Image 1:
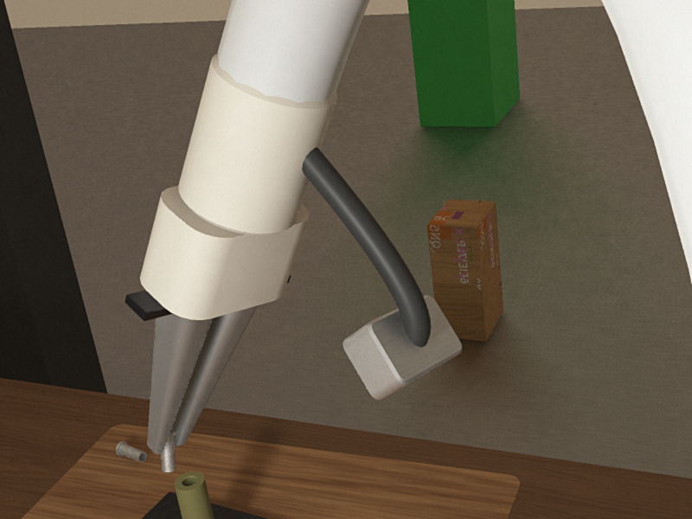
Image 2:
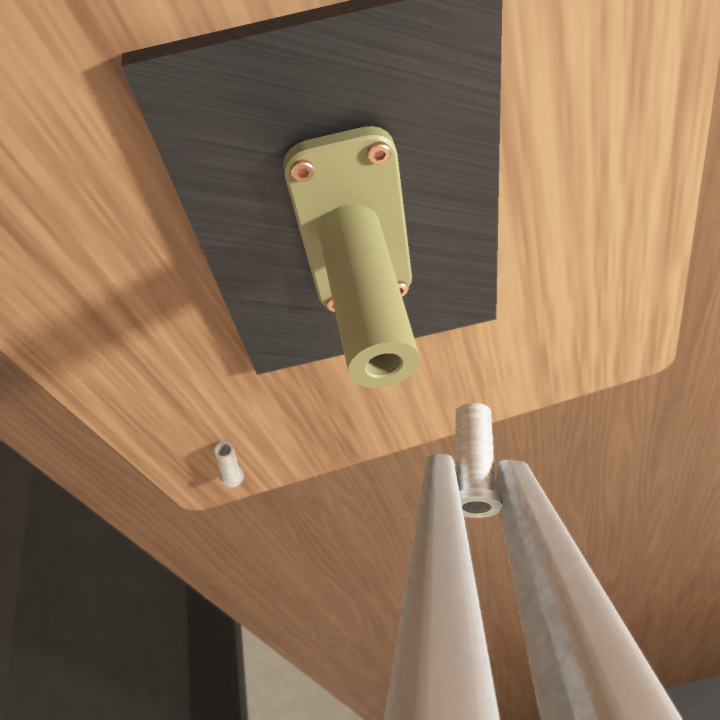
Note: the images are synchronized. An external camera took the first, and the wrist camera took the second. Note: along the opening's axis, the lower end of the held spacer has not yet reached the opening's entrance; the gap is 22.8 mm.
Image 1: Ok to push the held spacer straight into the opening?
No. Tilt the held spacer's back end 9° to the left and 11° nearer to the camera, pivoting on its tip. Move the held spacer 11 mm to the right and 15 mm further from the camera. Then push it straight in.
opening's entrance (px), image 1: x=189, y=480
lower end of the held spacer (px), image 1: x=169, y=469
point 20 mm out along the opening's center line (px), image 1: x=183, y=455
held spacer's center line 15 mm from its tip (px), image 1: x=167, y=446
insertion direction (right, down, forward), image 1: [0.13, 0.90, 0.42]
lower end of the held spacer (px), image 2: x=473, y=412
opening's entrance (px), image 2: x=384, y=365
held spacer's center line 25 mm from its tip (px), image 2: x=476, y=507
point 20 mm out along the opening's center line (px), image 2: x=399, y=427
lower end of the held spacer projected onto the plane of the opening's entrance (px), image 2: x=449, y=342
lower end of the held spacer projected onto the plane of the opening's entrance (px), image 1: x=176, y=499

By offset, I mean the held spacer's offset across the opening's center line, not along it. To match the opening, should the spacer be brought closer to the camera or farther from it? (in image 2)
Farther
